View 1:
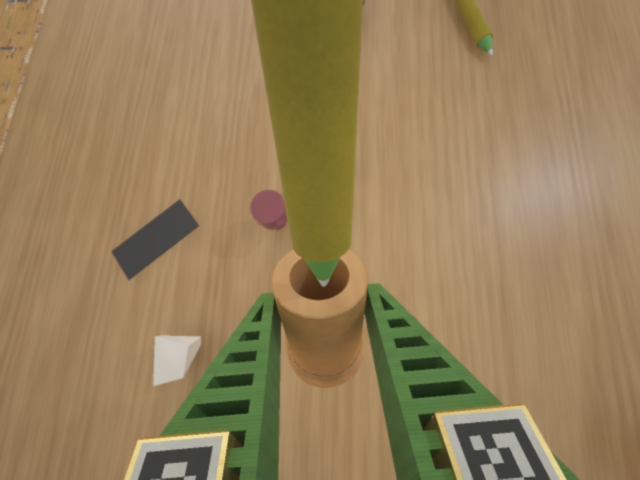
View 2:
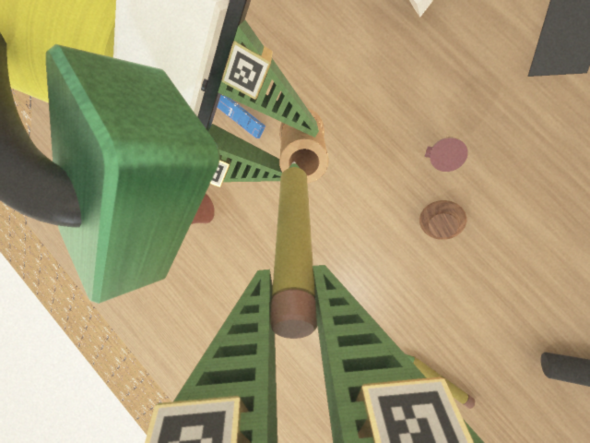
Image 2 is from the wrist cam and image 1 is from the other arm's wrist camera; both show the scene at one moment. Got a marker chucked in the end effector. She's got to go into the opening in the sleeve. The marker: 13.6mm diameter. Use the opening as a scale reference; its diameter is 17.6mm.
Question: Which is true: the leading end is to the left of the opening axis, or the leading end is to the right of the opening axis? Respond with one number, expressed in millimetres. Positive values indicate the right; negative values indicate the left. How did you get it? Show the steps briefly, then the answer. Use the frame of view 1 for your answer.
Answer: Leading end at (323, 284), opening at (319, 274)
Gap along the axis ≈ 3.2 mm
Pushed straight in, it lands at (324, 291)
Its miss has a component of 3.8 px to the right
Scale that way ≈ 3.52 px/mm
Offset = 3.8 / 3.52 = 1.1 mm
So: 1.1
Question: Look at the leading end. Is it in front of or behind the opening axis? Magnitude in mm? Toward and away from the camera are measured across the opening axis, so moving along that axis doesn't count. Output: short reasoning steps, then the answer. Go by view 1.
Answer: View 1: leading end at (323, 284), opening at (319, 274)
View 2: leading end at (293, 162), opening at (304, 163)
Let g be the gap along the axis, d the offset away from view 1's camera, and s the offset to the right in view 1
s ≈ 1.1 mm
In view 1 it looks -2.6 mm out along the axis: 0.63 g + 0.77 d - 0.01 s = -2.6
In view 2 it looks -5.6 mm across the axis (right is positive): 0.83 d - 0.56 s = -5.6
Solving: g = 3.2 mm, d = -6.0 mm
So: in front, 6.0 mm
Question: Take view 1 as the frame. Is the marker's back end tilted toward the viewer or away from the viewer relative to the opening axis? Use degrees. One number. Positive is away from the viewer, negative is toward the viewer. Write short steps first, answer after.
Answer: If it were straight, the marker would be seen about 37° from end-on
It's seen about 37° from end-on
Its back end leans 37 - 37 = 0°
So: 0
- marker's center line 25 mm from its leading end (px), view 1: (319, 210)
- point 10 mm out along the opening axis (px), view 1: (317, 251)
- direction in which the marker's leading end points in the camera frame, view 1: [0.05, 0.71, 0.70]
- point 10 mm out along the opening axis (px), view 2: (304, 172)
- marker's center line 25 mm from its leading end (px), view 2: (293, 188)
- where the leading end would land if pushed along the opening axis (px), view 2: (293, 160)
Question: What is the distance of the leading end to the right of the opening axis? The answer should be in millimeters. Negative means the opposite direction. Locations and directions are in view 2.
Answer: -5.7
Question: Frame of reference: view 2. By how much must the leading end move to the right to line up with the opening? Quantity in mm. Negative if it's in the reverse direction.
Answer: 5.7
